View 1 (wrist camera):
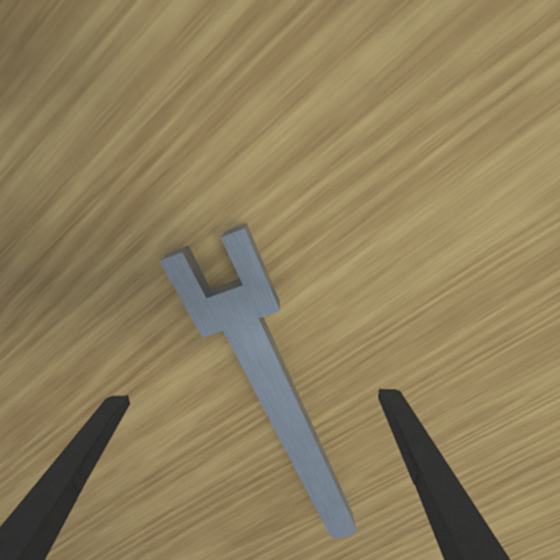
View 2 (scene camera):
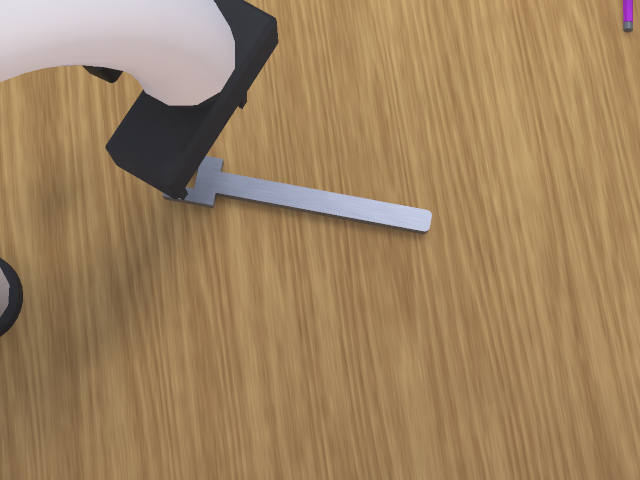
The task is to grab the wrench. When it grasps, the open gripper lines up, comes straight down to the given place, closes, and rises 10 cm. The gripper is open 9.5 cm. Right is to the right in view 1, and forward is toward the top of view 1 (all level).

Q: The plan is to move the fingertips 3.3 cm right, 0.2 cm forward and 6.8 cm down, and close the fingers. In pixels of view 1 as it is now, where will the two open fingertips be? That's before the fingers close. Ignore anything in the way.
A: (236, 310) and (399, 306)

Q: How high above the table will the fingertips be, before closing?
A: 0.7 cm

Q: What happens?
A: A finger hits the wrench on the way in.

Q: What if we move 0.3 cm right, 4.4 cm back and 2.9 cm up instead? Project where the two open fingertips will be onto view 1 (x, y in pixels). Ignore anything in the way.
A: (125, 555) and (396, 548)

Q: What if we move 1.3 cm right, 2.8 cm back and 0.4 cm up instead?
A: (168, 461) and (404, 455)

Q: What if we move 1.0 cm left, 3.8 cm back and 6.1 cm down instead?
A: (167, 373) and (324, 370)
